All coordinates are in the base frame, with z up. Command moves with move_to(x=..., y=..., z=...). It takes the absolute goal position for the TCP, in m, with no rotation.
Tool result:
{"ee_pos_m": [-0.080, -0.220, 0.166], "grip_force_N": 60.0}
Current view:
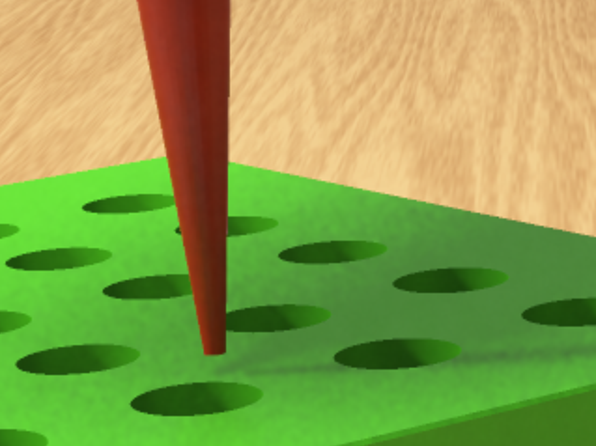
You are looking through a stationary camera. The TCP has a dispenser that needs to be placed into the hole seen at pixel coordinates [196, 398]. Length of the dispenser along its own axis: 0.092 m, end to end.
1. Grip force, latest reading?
60.0 N
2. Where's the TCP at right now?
[-0.080, -0.220, 0.166]
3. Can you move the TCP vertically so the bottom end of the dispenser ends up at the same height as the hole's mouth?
move_to(x=-0.080, y=-0.220, z=0.164)
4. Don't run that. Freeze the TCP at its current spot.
move_to(x=-0.080, y=-0.220, z=0.166)
